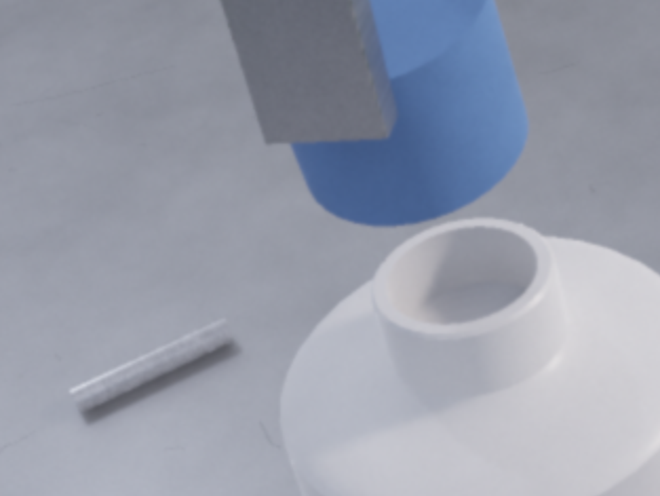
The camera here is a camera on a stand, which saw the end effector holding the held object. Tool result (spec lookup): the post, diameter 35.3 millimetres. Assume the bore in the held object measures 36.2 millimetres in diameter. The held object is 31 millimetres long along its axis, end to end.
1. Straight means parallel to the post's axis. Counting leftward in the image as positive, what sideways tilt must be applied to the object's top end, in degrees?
-4°
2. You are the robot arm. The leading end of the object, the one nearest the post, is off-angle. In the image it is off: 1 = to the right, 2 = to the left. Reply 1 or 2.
1
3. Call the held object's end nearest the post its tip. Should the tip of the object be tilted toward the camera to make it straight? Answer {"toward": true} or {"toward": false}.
{"toward": true}
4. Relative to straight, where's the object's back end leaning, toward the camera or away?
It's leaning toward the camera.
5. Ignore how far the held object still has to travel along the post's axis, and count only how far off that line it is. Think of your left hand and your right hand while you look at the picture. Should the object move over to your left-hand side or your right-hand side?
It should move over to the right-hand side.
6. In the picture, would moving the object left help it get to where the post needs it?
No
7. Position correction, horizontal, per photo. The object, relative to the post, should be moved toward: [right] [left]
Right
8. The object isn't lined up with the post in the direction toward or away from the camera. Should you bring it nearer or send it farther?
Farther
